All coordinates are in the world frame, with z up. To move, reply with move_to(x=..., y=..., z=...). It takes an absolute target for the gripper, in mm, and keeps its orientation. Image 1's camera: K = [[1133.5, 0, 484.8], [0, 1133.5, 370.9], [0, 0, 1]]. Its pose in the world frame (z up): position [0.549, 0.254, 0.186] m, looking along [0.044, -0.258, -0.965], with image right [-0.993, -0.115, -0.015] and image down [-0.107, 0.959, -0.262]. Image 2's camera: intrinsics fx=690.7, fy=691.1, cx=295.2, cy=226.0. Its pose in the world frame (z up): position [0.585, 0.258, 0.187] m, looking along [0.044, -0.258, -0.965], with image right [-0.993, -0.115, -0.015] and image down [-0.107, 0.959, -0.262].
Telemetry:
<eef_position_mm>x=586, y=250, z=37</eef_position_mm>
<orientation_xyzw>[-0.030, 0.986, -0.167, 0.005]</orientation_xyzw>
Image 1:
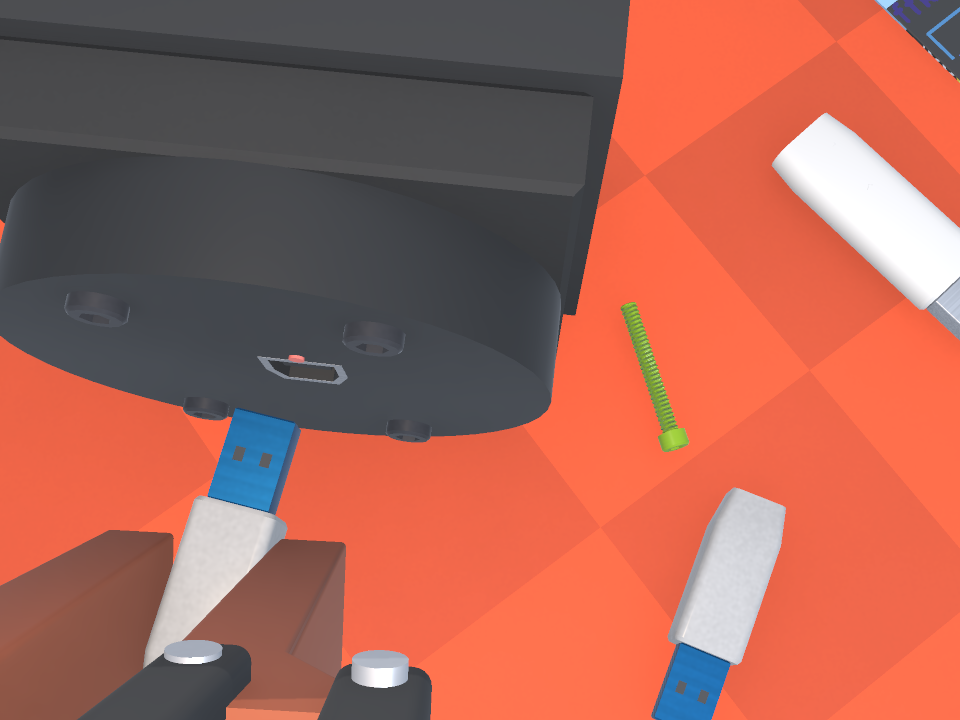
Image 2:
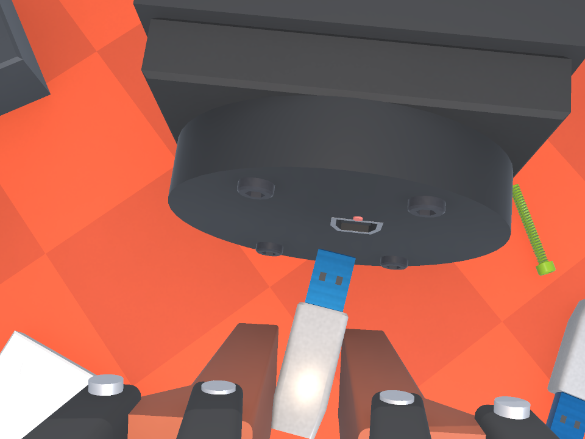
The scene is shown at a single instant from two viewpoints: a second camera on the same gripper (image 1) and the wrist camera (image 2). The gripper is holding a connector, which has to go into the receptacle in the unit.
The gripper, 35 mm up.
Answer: move_to(x=586, y=250, z=72)
